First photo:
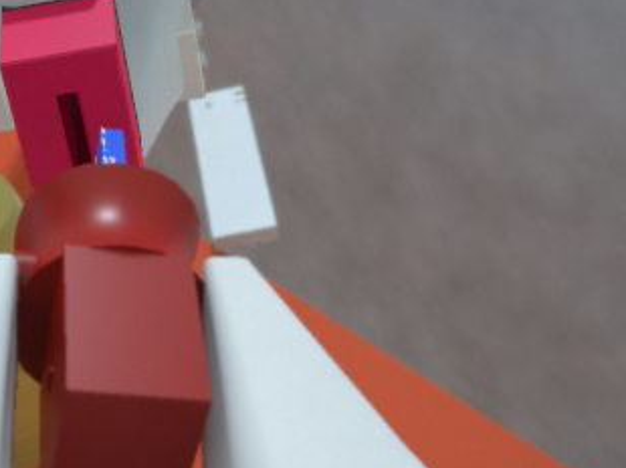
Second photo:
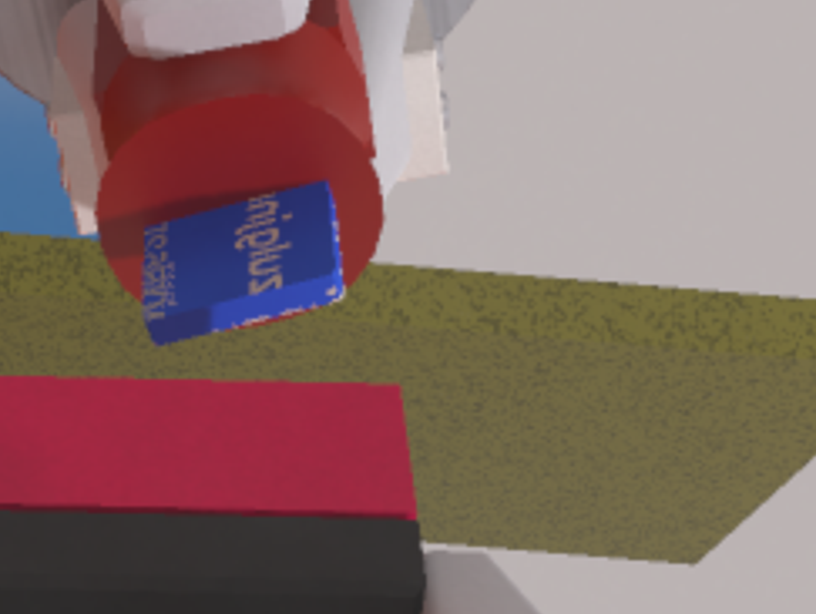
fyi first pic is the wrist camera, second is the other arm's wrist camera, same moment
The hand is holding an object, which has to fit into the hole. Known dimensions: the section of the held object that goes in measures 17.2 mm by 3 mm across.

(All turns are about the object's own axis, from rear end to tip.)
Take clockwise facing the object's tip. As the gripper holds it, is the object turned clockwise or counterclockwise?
Counterclockwise
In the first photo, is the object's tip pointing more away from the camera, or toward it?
Away
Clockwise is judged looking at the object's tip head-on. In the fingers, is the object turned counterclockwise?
Yes
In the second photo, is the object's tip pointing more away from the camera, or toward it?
Toward
